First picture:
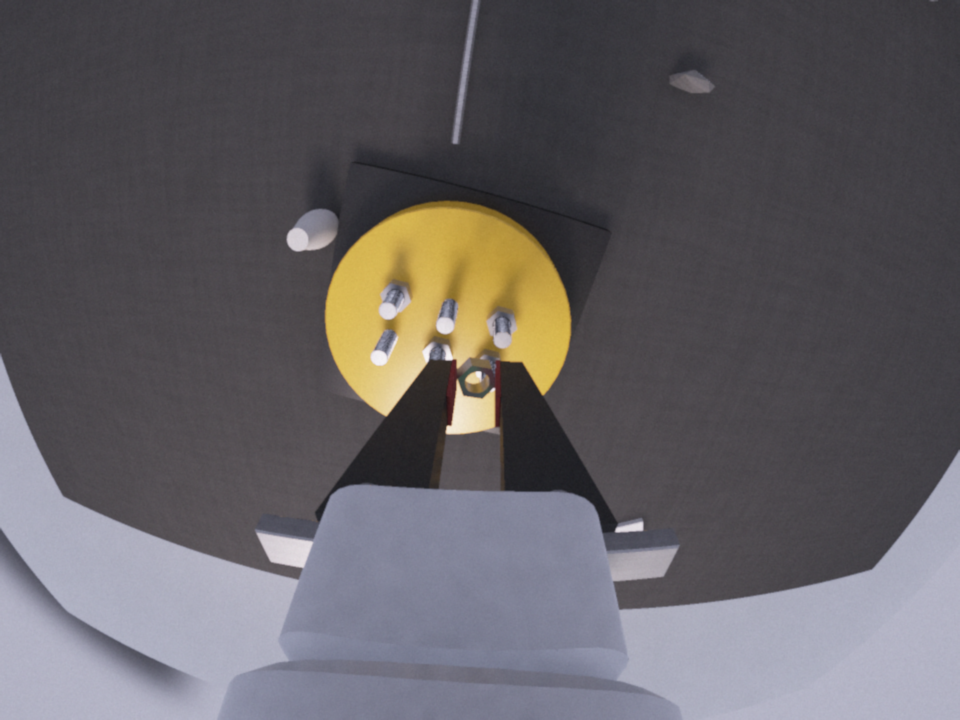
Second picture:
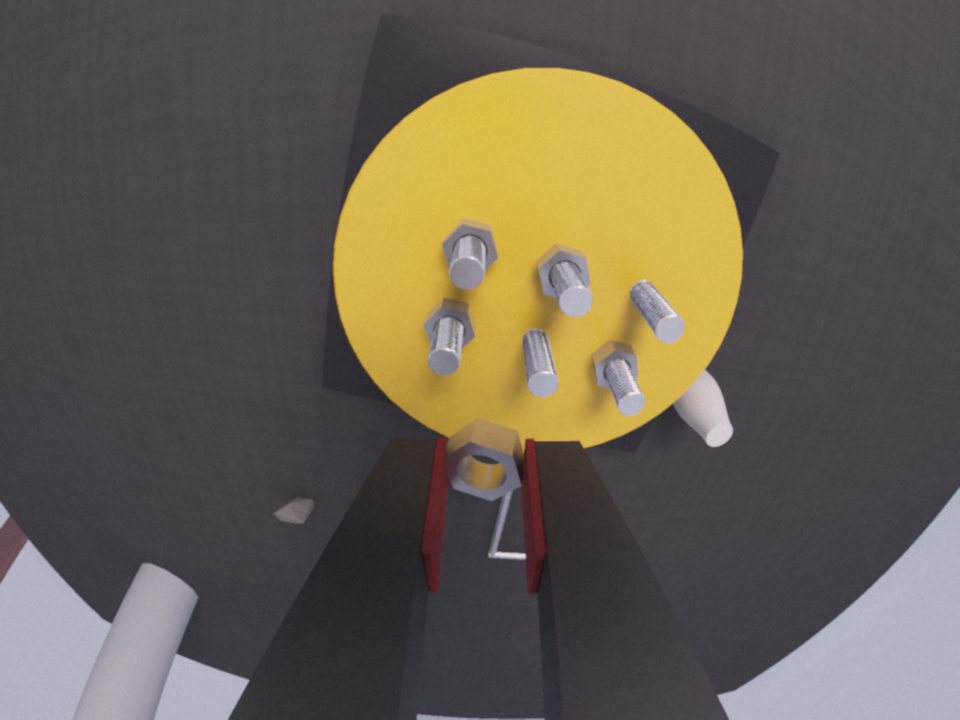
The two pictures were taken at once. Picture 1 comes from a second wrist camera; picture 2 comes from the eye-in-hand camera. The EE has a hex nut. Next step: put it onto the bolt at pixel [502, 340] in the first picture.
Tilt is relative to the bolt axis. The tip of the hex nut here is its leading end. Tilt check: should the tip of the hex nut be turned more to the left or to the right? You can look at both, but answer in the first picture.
right
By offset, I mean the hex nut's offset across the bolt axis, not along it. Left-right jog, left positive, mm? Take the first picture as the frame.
-11 mm
